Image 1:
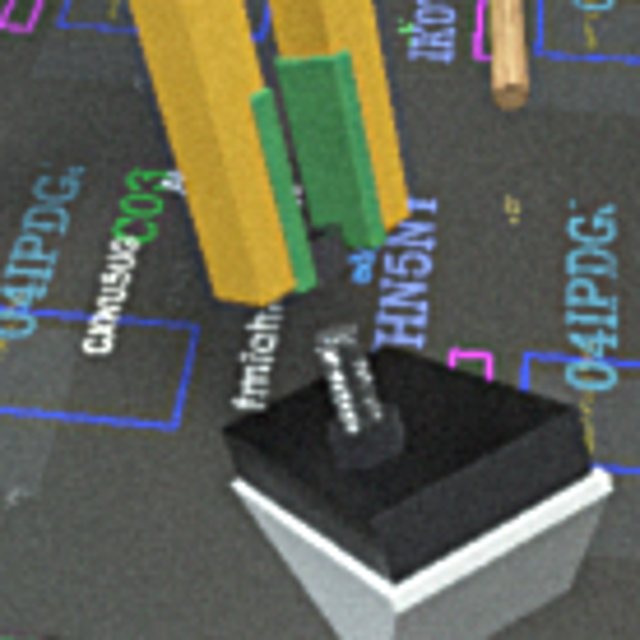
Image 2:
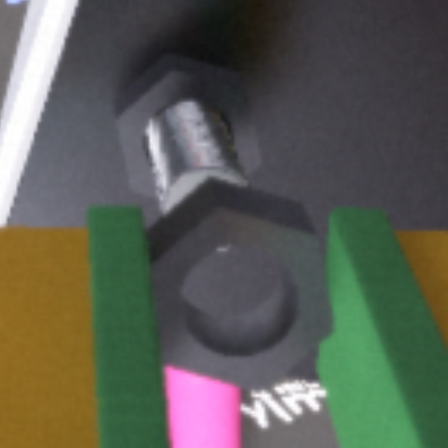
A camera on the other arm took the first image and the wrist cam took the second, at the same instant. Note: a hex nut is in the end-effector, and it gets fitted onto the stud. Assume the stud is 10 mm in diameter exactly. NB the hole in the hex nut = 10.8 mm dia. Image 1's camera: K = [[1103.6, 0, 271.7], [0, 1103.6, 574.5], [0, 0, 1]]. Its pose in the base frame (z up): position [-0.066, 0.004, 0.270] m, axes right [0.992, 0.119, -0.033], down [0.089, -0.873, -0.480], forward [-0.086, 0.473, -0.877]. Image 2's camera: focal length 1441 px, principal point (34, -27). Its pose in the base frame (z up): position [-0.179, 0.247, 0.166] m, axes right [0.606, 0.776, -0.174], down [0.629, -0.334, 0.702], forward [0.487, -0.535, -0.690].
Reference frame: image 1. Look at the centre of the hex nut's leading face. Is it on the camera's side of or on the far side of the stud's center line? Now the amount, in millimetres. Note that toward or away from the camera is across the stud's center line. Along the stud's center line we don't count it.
0 mm
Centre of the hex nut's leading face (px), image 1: (316, 275)
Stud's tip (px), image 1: (334, 333)
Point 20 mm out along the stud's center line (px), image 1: (307, 249)
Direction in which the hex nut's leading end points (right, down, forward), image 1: [0.32, 0.82, 0.48]
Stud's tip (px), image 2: (209, 210)
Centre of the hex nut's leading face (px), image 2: (228, 263)
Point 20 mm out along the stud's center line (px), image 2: (233, 291)
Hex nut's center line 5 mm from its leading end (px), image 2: (234, 285)
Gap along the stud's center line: 14 mm
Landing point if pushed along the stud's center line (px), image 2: (212, 210)
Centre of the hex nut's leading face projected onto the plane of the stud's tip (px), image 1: (335, 332)
